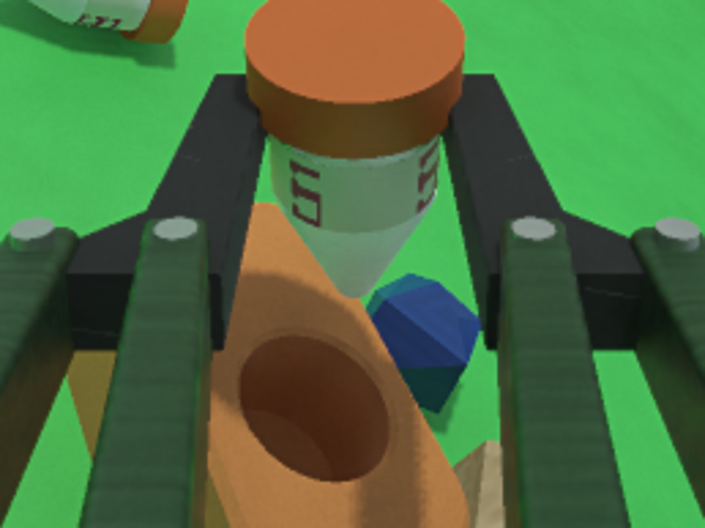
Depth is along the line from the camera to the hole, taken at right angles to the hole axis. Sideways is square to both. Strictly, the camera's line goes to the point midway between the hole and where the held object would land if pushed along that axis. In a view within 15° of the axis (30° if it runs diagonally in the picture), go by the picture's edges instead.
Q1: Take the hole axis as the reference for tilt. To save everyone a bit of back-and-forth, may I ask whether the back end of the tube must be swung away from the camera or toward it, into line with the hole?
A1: Away
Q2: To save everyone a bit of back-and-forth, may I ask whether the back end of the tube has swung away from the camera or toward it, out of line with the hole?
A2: Toward
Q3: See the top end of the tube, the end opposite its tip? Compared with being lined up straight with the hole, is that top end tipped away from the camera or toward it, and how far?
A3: Toward the camera, 14 degrees.
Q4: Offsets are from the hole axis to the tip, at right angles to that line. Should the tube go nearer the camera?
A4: Yes
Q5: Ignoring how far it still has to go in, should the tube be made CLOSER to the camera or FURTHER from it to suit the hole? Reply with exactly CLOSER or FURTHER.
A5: CLOSER
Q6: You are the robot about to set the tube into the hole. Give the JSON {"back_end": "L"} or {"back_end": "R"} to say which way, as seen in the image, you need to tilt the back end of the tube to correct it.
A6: {"back_end": "R"}
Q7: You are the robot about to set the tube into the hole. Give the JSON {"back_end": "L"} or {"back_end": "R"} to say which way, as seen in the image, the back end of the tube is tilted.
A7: {"back_end": "L"}
